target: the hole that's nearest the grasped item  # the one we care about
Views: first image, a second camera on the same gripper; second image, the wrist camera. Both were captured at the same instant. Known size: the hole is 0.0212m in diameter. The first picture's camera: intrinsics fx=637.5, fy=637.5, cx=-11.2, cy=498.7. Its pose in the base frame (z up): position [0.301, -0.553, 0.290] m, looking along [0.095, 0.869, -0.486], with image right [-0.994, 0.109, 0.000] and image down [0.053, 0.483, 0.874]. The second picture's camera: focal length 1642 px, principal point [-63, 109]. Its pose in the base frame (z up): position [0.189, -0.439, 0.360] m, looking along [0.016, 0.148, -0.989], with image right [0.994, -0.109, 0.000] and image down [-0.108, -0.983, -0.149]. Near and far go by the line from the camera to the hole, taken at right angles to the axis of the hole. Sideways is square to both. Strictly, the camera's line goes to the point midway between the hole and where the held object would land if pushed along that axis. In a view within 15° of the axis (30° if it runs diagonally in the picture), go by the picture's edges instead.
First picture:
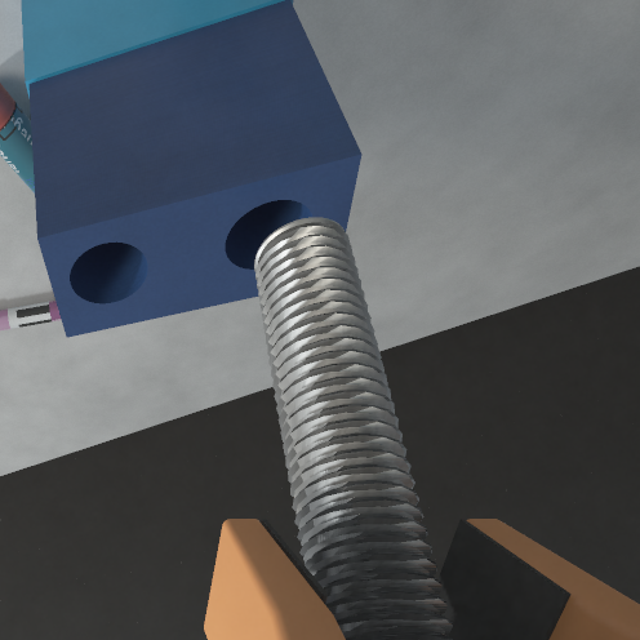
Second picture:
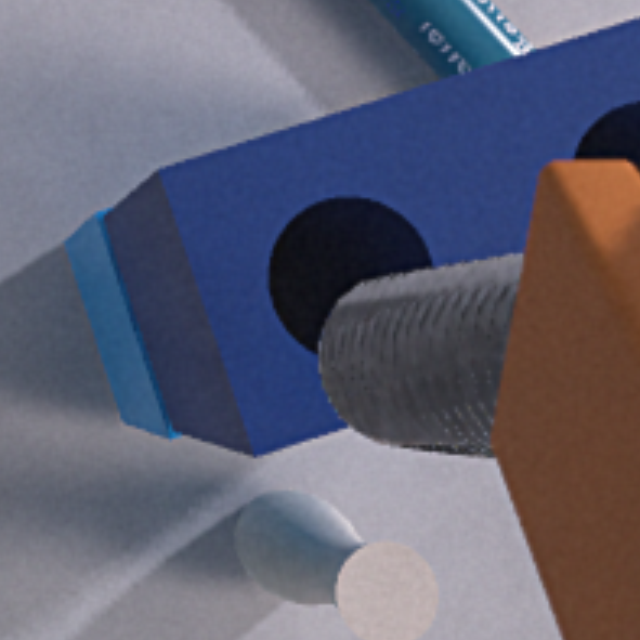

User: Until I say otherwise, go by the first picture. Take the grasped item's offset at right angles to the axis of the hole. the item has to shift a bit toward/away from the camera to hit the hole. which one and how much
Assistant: away, 8.7 mm

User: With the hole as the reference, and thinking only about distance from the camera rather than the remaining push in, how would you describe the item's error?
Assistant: Closer to the camera than the target
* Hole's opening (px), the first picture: [268, 236]
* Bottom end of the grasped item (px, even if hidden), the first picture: [299, 251]
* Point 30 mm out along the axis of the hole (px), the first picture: [295, 323]
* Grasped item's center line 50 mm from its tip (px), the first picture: [337, 431]
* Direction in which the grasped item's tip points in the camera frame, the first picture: [0.09, -0.87, 0.48]
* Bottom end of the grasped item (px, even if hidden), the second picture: [398, 360]
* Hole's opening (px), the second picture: [351, 279]
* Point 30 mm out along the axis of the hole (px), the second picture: [420, 266]
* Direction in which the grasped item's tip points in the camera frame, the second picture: [-0.09, 0.16, 0.98]
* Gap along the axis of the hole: 17.9 mm
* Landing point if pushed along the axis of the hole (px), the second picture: [358, 360]
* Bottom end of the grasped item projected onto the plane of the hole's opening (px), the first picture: [282, 201]
